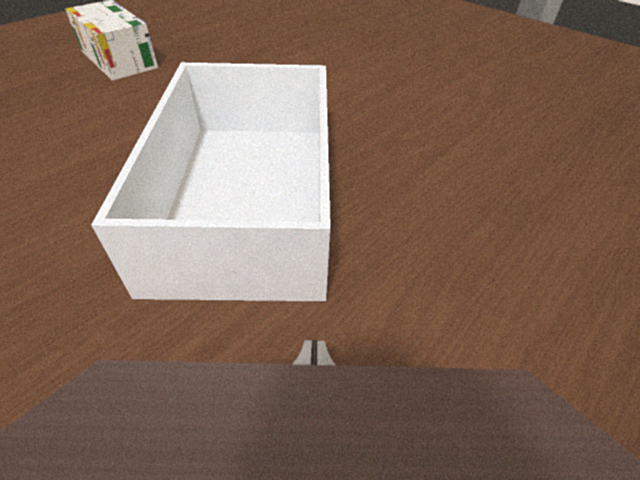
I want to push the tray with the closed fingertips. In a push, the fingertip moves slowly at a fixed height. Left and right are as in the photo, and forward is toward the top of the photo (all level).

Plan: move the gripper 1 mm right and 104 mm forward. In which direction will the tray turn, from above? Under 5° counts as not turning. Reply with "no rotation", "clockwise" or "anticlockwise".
anticlockwise

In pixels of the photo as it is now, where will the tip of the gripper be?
(318, 179)

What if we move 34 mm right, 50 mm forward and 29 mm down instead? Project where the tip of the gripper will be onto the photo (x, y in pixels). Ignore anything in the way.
(379, 287)

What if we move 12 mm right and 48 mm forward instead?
(341, 253)

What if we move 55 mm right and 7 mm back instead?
(459, 364)

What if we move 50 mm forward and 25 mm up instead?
(316, 211)

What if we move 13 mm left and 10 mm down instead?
(281, 356)
